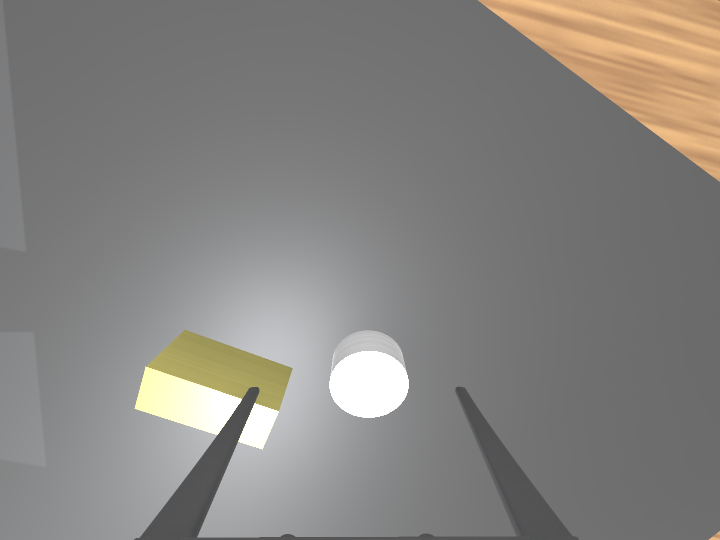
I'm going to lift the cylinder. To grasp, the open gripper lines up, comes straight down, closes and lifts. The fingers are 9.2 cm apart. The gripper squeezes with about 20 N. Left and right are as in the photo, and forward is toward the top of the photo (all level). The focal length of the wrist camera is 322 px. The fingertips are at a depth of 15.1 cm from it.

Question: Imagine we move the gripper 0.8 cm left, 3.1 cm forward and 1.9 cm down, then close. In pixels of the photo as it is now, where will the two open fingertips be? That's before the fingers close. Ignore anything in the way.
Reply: [248, 311] and [433, 311]

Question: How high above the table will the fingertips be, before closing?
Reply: 1.3 cm

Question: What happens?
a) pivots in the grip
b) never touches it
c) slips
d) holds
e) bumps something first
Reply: b

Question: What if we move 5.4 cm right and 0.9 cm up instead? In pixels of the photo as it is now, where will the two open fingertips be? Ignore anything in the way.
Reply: [376, 403] and [583, 403]
